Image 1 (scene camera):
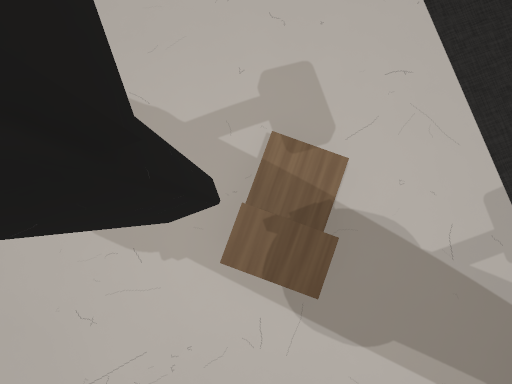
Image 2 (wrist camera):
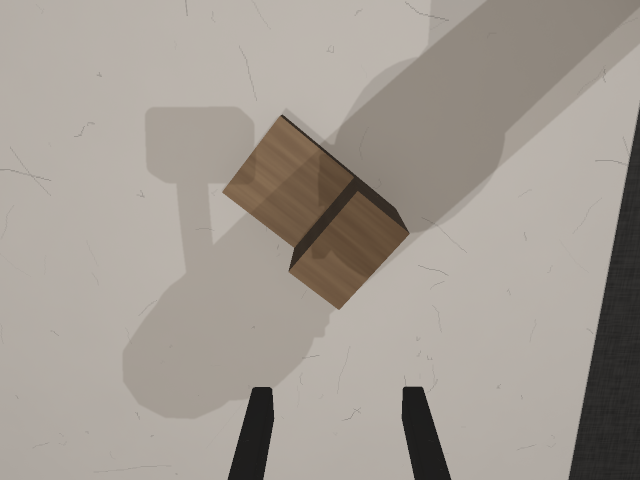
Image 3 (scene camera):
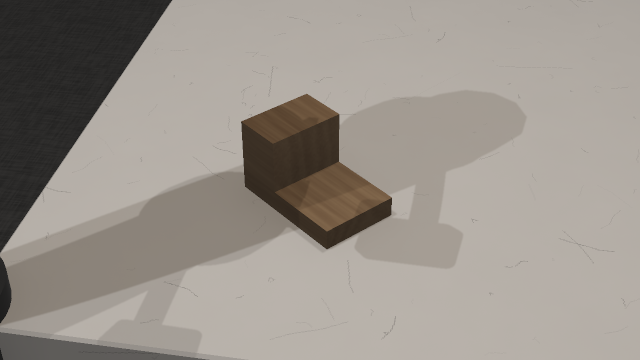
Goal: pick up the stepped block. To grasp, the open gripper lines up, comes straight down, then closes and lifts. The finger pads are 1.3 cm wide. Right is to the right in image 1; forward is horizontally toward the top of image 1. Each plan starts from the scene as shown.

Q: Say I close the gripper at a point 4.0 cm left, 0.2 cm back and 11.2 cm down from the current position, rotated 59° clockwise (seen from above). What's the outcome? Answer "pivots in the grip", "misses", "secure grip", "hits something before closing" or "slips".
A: misses

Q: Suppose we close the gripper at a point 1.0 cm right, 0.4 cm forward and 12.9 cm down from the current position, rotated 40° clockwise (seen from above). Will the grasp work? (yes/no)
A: yes

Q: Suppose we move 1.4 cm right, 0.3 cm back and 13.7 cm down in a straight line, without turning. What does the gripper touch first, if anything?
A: The stepped block

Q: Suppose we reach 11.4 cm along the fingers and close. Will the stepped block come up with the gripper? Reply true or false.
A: false

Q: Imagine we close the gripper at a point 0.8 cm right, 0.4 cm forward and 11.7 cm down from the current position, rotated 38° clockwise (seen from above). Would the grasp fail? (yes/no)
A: no

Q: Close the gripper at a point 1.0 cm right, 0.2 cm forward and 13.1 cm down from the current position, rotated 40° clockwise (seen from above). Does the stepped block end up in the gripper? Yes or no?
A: Yes

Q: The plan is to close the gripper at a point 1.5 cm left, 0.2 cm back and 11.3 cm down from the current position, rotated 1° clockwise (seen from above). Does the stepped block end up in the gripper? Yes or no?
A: No

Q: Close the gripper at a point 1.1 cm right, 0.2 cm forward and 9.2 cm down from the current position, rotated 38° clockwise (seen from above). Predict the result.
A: The fingers miss it, and close on air.

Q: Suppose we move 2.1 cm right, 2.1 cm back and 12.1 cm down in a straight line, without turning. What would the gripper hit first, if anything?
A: The stepped block

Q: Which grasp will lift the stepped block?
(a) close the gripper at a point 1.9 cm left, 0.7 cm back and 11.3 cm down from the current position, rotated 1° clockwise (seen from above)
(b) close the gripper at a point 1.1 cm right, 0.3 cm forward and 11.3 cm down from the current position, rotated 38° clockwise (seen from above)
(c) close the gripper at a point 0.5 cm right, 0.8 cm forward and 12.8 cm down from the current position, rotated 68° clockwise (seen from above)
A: (b)

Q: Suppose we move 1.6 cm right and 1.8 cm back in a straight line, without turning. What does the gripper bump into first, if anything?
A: Nothing

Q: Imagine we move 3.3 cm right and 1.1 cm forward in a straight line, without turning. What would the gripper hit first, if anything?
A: Nothing

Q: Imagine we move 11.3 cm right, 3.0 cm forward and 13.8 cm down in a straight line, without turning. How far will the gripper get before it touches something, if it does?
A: All the way
